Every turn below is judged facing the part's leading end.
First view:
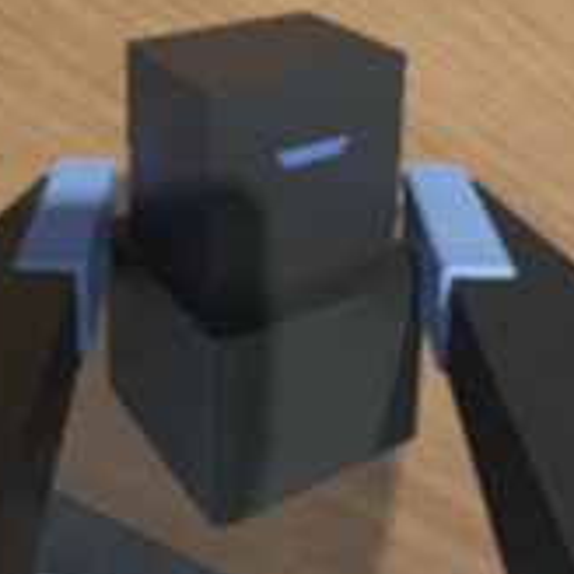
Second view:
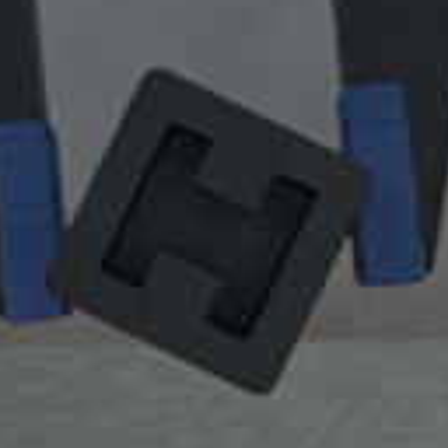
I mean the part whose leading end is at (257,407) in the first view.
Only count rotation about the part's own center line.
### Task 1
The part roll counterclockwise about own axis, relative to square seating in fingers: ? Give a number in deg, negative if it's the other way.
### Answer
-32
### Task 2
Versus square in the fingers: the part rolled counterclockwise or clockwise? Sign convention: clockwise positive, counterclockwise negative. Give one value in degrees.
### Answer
32
